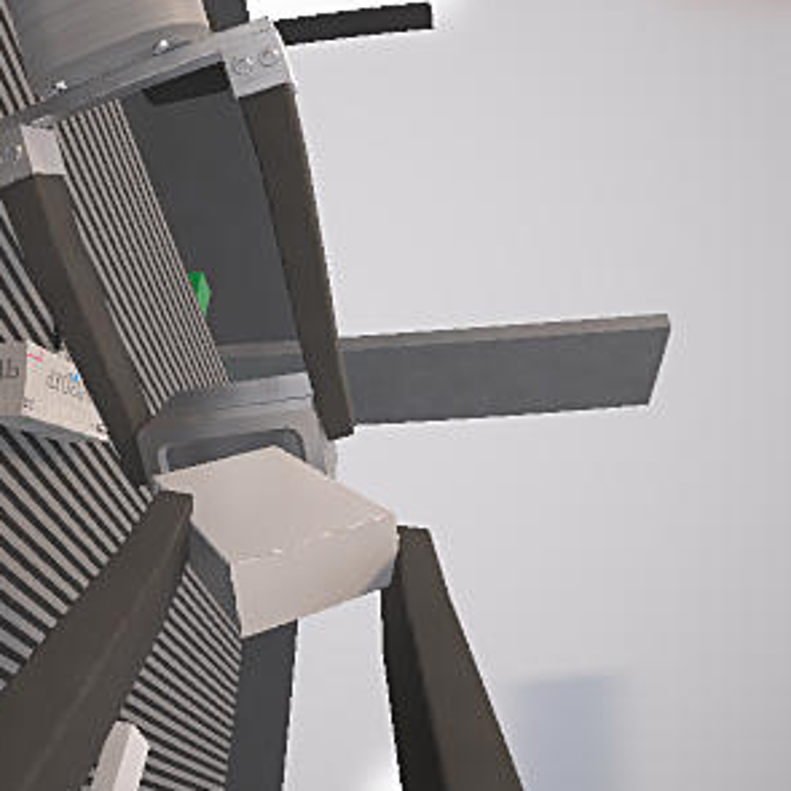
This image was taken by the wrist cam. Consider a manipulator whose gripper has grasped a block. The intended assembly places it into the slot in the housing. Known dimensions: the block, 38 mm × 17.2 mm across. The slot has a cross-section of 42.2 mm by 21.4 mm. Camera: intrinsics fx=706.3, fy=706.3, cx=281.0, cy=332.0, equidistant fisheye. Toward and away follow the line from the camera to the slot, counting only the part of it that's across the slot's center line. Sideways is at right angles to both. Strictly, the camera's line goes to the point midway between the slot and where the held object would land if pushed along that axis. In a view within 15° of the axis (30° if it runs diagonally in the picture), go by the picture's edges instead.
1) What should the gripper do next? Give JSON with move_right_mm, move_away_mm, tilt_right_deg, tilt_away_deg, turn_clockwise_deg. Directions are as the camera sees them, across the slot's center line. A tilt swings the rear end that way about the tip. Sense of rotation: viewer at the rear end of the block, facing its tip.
{"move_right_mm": 1.9, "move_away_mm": 1.8, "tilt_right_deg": -25, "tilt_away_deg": 19, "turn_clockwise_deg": -3}

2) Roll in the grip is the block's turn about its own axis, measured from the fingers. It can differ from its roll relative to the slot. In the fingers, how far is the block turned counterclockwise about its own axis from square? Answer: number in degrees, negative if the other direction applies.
+17

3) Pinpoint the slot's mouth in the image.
(233, 474)

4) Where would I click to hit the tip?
(220, 488)

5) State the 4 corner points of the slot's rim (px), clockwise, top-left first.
(161, 450), (295, 432), (307, 497), (177, 511)

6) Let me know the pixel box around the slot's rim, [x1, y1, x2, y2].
[161, 432, 307, 511]

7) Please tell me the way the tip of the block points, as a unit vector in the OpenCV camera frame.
[-0.40, -0.08, 0.91]

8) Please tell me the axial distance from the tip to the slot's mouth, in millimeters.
16.6

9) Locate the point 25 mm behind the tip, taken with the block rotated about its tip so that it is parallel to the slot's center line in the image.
(201, 528)

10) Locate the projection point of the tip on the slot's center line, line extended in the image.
(223, 496)

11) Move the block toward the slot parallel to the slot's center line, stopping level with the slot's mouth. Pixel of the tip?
(230, 466)

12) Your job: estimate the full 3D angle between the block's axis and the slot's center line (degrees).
31
